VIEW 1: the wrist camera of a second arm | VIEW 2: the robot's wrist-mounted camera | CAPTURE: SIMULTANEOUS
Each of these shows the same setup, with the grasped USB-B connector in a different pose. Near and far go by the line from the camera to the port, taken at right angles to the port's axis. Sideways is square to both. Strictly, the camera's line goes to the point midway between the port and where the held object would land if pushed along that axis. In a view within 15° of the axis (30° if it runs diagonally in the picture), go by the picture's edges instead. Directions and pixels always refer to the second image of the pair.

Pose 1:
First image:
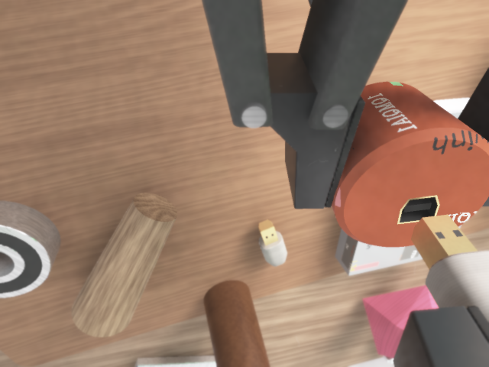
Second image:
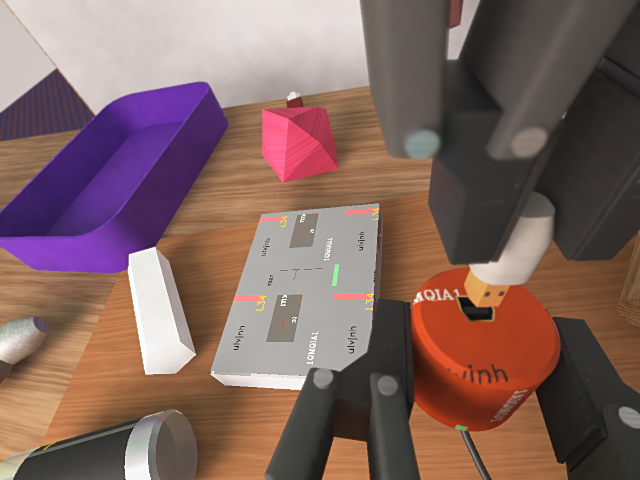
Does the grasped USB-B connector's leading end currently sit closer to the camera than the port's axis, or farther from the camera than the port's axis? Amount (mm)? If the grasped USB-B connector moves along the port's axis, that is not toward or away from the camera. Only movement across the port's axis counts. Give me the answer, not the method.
0 mm
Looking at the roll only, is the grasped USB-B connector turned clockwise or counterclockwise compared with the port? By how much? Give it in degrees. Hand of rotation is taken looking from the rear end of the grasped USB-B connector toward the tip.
0°
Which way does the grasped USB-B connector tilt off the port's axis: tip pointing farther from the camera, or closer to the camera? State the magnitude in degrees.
0°
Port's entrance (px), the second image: (476, 308)
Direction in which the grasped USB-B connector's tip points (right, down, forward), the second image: [0.01, 0.71, 0.71]

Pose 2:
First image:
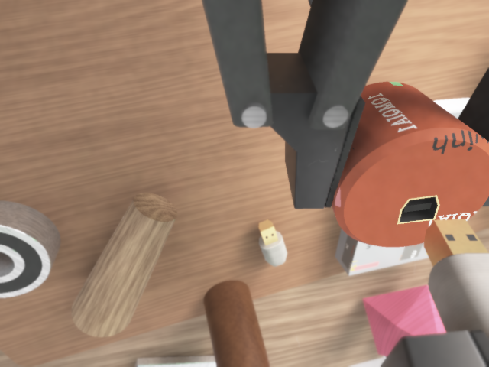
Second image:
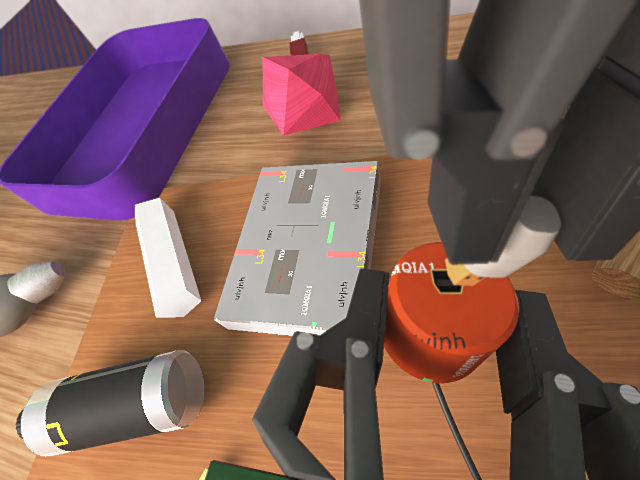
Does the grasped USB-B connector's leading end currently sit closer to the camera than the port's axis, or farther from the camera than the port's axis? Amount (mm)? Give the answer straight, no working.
3 mm closer
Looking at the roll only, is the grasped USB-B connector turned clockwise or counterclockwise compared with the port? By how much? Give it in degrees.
2° counterclockwise
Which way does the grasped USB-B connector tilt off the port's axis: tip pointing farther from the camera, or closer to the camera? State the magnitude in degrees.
0°
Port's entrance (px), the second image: (447, 281)
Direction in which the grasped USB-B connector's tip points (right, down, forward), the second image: [-0.17, 0.46, 0.87]

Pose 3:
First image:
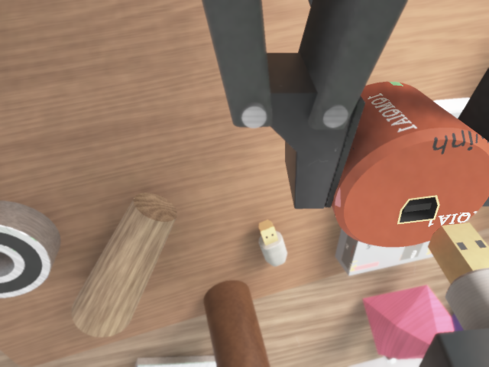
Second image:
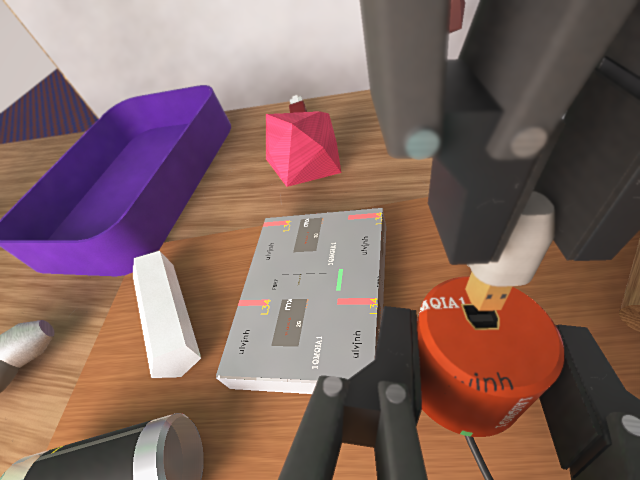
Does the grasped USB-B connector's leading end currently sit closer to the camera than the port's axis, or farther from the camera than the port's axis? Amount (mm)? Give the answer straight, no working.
2 mm closer
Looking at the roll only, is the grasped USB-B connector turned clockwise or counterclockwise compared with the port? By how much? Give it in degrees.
0°
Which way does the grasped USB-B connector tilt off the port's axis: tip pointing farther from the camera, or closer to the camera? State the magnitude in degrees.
2° closer
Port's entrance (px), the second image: (481, 316)
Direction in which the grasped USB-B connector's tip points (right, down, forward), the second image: [0.02, 0.75, 0.66]

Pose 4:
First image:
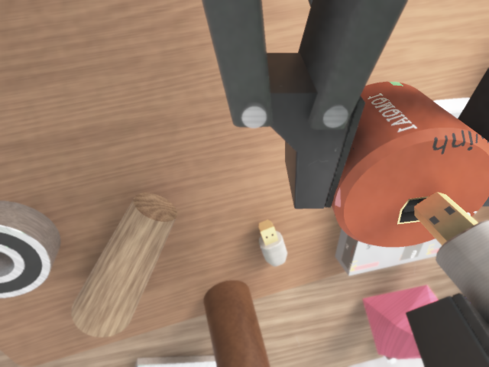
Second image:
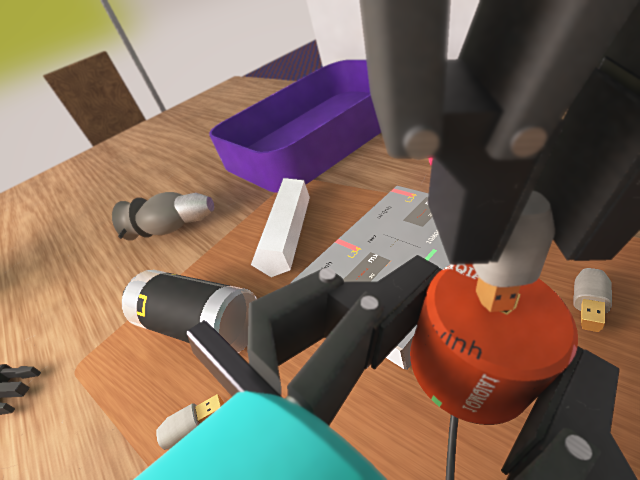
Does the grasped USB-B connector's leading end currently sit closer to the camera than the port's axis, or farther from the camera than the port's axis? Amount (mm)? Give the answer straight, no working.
4 mm closer
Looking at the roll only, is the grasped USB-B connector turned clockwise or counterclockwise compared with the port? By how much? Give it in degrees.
35° counterclockwise
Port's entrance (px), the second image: (498, 297)
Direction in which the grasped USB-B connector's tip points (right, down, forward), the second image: [0.13, 0.75, 0.65]
